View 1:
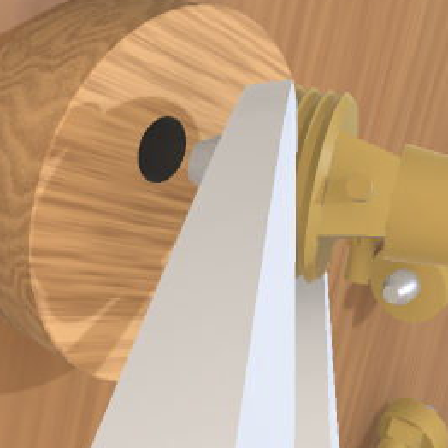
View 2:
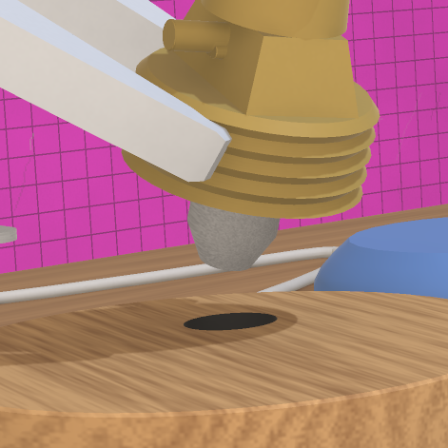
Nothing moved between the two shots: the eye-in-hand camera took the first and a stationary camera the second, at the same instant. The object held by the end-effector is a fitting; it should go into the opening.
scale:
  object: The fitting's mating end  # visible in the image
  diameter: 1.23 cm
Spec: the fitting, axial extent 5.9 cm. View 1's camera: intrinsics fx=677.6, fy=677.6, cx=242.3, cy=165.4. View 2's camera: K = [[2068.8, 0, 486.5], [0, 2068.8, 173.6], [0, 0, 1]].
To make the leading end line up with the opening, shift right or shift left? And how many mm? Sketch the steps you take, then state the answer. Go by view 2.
Leading end at (225, 260), opening at (230, 321)
Gap along the axis ≈ 8.5 mm
Pushed straight in, it lands at (229, 321)
Its miss has a component of 1.4 px left
Scale that way ≈ 7.34 px/mm
Offset = 1.4 / 7.34 = 0.2 mm
Final answer: Right, 0.2 mm
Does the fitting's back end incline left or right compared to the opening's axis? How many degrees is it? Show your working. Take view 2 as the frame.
Leading end at (225, 260)
30 mm back along its center line: (266, 53)
If it were straight, that would be at (212, 40)
The difference has a component of 52.4 px right
At about 7.53 px/mm, that's 52.4 / 7.53 = 7.0 mm
Its back end leans asin(7.0 / 30) = 13° that way, so its leading end points left
Final answer: Right, 13°
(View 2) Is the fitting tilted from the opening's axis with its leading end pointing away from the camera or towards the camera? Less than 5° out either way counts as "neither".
Away
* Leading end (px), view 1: (196, 161)
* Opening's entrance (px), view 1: (162, 150)
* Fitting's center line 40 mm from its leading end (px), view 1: (421, 206)
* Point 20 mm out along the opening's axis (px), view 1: (246, 176)
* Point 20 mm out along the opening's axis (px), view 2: (221, 176)
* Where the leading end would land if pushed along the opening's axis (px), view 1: (162, 150)
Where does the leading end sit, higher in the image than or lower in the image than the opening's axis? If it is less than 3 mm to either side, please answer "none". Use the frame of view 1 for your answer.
none
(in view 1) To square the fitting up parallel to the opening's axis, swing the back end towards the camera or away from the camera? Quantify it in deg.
Towards, 19°
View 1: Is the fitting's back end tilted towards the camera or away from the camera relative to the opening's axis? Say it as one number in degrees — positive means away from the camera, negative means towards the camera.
19
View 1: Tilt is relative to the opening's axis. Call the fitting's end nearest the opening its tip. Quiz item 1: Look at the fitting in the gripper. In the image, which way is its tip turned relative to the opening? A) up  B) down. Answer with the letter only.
B
